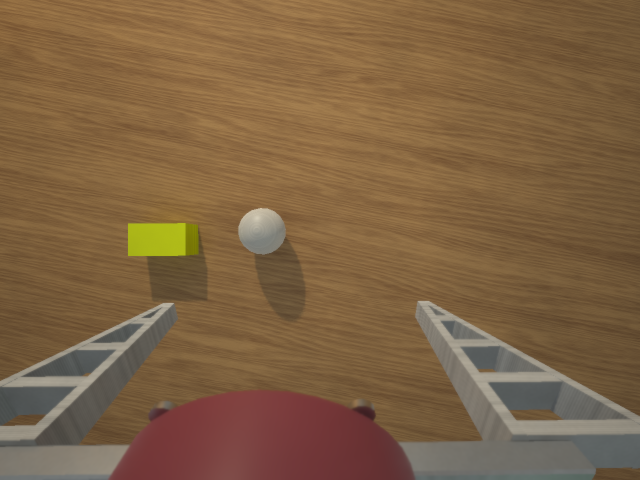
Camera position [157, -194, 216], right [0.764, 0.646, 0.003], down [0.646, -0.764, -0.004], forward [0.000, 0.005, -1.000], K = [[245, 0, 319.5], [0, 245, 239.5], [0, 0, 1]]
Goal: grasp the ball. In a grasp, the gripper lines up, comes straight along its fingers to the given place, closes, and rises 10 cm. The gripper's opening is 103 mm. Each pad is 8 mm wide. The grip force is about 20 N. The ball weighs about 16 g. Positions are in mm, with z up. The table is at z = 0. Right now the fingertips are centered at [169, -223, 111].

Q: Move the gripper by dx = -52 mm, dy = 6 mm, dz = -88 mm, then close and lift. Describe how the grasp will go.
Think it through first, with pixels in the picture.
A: Open fingertips: [196, 230] and [326, 229]
Their height above the table: 23 mm
Way in: clear.
The fingers overlap it by 15 mm from their tips.
Width at the pads: 35 mm
Once gripped, the pads press on it about 10° from head-on.
Weight: about 16 g
Center of mass: [262, 231]
The pads can hold that.
Answer: It's held firmly, and lifts cleanly.

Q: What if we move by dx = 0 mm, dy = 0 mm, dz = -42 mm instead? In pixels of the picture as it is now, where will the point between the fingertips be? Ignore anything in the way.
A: [302, 290]

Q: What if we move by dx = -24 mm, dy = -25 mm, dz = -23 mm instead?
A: [234, 304]

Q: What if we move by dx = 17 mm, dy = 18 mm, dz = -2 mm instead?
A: [352, 301]

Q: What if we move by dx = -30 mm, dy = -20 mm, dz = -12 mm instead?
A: [223, 294]
